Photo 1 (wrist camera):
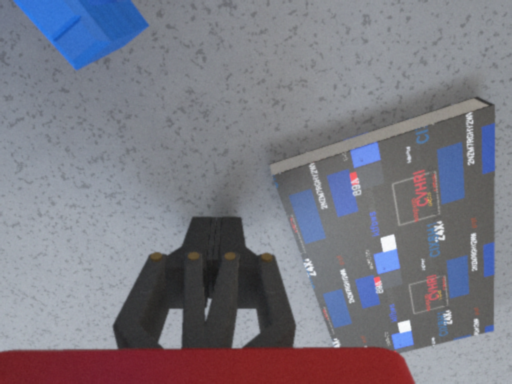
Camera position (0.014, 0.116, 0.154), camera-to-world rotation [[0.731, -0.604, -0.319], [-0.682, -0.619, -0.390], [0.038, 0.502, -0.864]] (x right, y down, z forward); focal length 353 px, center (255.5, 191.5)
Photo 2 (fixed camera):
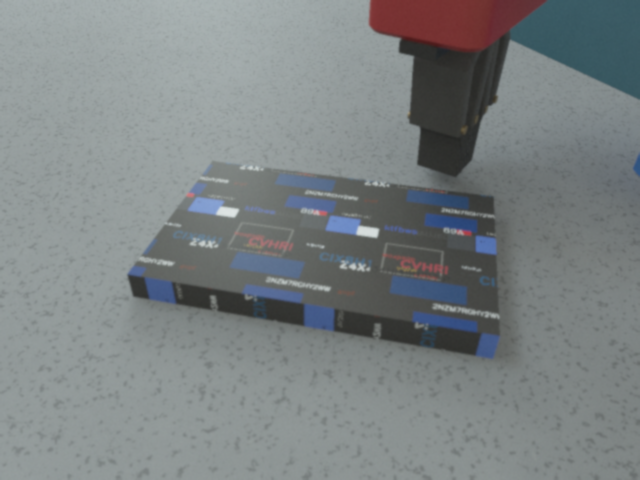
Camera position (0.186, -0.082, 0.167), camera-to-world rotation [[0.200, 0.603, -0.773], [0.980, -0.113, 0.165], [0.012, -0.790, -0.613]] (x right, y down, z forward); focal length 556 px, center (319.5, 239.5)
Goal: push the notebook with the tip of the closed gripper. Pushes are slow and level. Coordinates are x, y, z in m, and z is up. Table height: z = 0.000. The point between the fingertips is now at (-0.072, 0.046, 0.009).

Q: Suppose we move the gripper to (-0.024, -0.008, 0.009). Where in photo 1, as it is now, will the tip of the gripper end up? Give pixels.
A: (354, 243)

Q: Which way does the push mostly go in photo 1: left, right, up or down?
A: right

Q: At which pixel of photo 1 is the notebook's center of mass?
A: (396, 257)

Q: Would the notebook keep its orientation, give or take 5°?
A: No

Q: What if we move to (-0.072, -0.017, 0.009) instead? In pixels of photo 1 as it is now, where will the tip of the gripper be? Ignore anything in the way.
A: (295, 297)
